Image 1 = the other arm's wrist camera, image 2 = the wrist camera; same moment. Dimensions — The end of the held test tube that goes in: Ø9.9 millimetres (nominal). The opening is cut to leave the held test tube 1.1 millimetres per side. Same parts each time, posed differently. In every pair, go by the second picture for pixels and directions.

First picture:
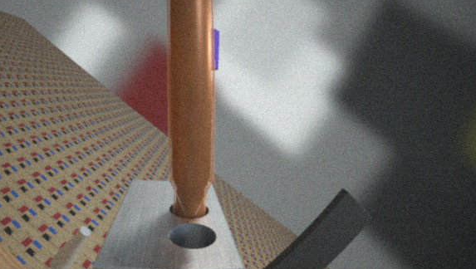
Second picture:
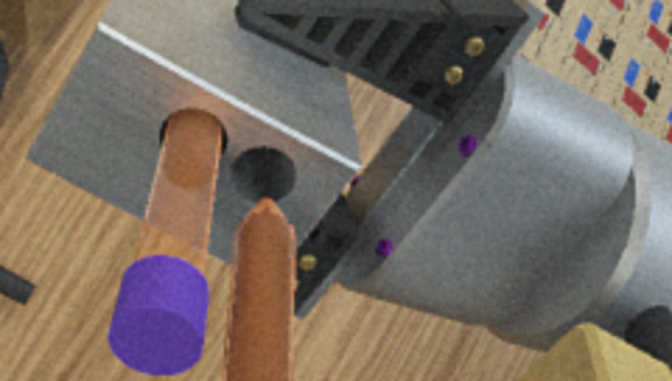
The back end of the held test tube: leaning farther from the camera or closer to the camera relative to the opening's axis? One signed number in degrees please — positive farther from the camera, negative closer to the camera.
3
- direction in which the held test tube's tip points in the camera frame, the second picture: [0.00, -0.38, 0.92]
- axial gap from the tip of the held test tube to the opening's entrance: 7 mm

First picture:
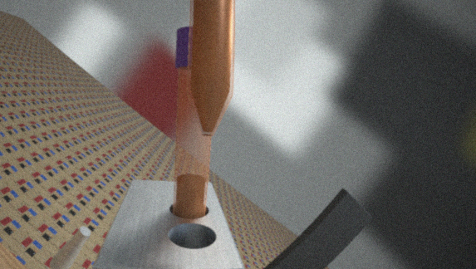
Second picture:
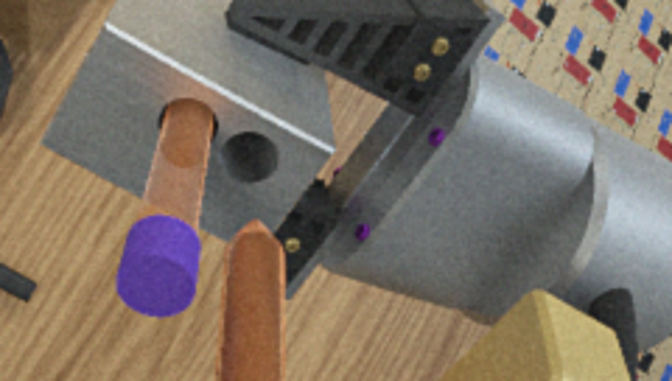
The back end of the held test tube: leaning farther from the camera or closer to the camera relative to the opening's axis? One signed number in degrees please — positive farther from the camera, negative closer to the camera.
0
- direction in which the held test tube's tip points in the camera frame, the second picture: [-0.03, -0.32, 0.95]
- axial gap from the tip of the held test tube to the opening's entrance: 26 mm

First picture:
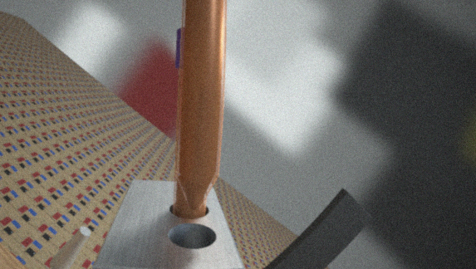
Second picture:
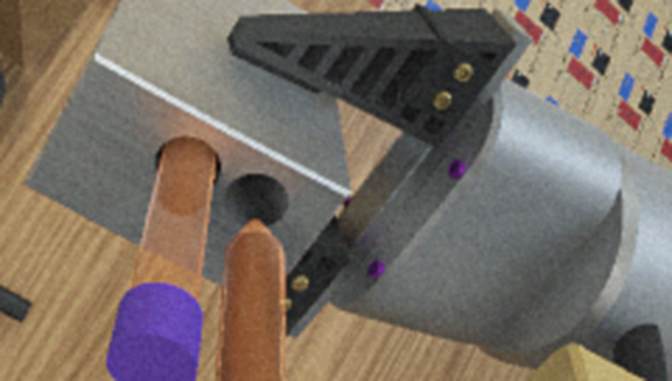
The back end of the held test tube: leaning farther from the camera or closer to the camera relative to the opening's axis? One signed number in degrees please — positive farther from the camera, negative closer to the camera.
0
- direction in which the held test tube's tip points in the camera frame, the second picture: [-0.03, -0.32, 0.95]
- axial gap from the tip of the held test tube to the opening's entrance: 8 mm

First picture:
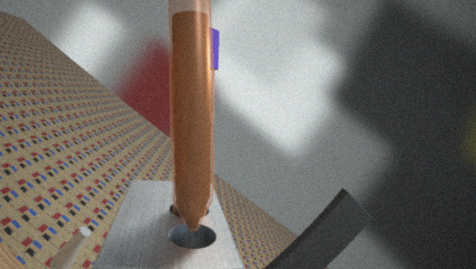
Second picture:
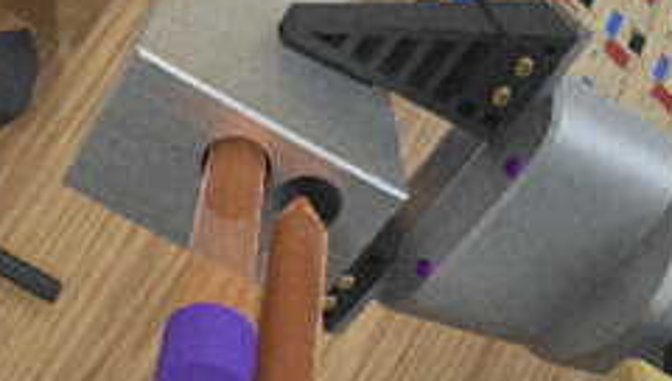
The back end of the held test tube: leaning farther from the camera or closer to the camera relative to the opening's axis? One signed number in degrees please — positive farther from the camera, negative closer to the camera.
2
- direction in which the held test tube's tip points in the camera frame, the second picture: [0.07, -0.39, 0.92]
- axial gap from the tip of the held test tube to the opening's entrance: 1 mm

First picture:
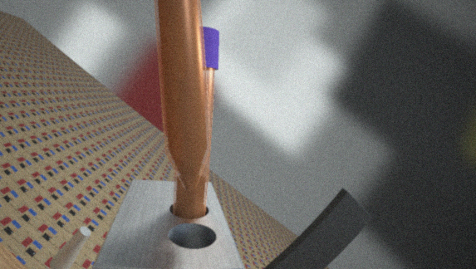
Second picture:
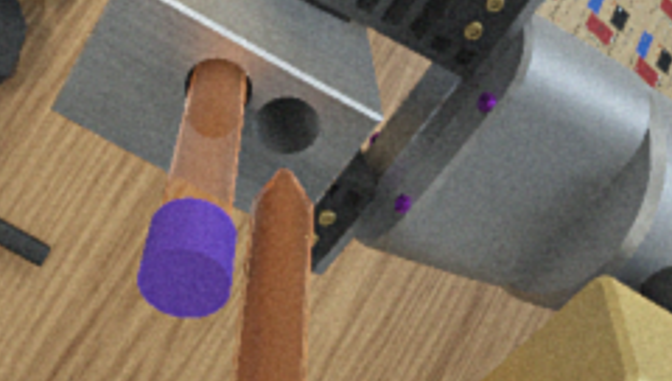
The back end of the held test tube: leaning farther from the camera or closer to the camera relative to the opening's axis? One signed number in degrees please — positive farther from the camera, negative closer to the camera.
6
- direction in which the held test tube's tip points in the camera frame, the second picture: [0.04, -0.47, 0.88]
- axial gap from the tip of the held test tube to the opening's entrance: 13 mm
